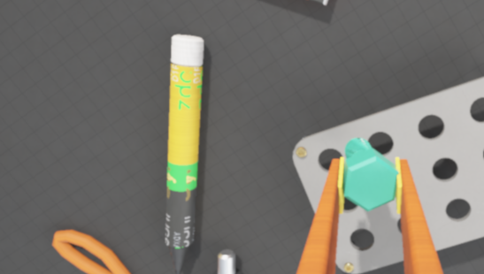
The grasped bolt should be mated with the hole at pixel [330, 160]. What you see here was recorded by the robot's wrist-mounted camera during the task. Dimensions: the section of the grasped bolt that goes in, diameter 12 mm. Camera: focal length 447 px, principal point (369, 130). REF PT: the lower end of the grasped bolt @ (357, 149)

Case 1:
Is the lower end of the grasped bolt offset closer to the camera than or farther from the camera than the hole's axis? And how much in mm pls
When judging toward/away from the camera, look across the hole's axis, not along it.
12 mm closer

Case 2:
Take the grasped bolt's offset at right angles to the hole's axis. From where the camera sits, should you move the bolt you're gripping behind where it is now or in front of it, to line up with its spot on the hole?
Behind

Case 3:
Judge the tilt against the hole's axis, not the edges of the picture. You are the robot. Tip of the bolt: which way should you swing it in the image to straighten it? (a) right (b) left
a
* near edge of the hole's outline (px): (333, 148)
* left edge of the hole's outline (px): (318, 157)
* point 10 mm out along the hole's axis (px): (328, 168)
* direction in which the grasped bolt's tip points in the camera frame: [-0.15, -0.26, 0.95]
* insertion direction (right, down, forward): [0.02, -0.26, 0.96]
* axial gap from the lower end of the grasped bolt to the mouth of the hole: 11 mm
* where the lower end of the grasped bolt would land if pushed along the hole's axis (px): (358, 142)
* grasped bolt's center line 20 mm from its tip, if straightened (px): (355, 165)
